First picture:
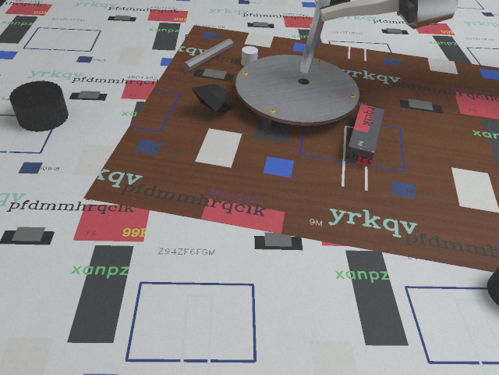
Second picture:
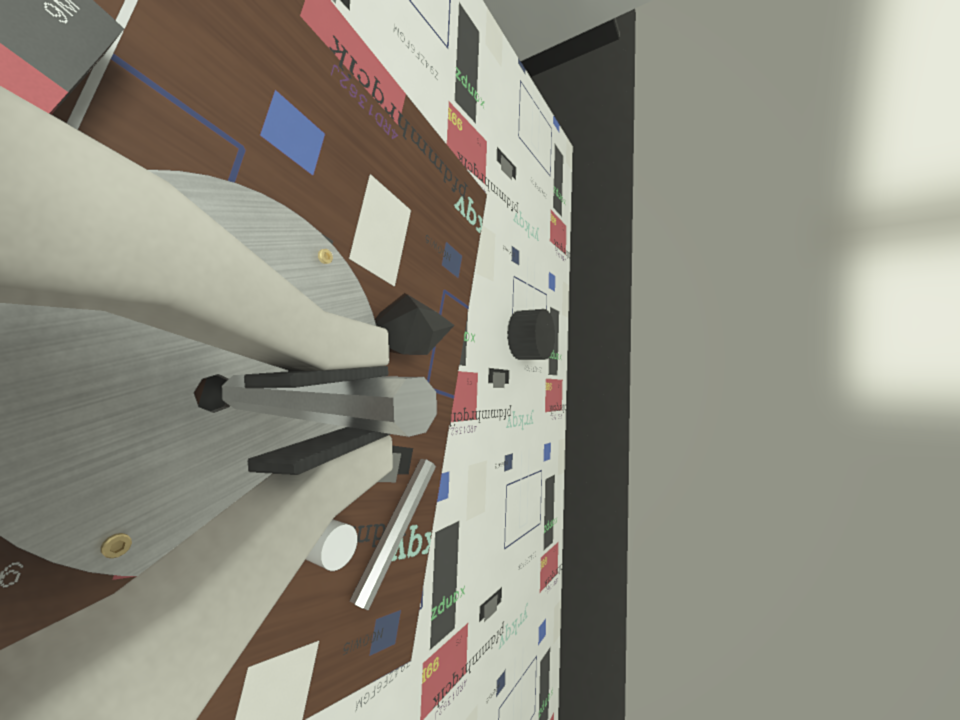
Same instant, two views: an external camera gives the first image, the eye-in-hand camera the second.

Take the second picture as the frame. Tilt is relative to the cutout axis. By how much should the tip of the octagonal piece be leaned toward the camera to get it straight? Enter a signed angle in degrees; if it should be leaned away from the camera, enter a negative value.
6°

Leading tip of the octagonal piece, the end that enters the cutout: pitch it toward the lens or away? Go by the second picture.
Toward the lens

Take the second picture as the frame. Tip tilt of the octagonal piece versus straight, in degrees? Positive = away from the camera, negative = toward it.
+6°

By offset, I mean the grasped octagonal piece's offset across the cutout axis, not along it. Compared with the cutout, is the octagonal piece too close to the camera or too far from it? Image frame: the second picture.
Too far

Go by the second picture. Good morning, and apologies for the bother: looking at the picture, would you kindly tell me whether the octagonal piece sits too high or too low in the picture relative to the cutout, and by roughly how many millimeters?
Too high, by 1.5 mm

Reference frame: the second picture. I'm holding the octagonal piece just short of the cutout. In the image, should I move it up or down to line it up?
down
